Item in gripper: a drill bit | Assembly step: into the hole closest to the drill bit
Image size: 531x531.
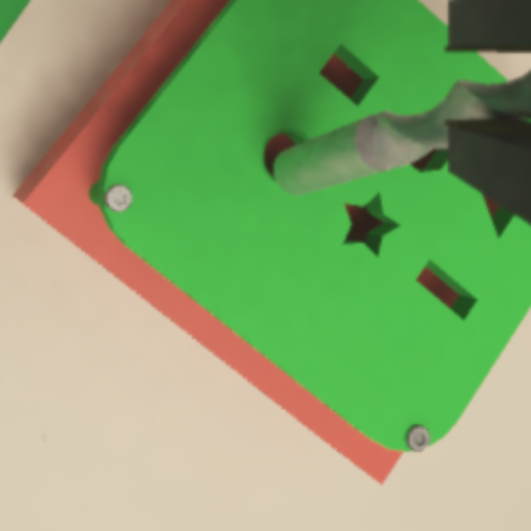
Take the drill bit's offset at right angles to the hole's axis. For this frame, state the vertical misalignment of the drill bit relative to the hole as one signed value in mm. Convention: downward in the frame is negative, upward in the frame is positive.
-3 mm
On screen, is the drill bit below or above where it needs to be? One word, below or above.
below
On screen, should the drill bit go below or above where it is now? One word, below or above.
above
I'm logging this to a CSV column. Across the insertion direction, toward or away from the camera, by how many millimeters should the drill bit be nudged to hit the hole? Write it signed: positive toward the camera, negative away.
-2
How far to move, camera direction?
2 mm away from the camera.
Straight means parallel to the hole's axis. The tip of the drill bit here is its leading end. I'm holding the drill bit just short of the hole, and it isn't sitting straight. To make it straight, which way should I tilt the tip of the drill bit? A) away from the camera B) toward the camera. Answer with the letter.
A
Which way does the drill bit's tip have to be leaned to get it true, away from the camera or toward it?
Away
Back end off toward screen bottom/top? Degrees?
Toward screen top, 9°
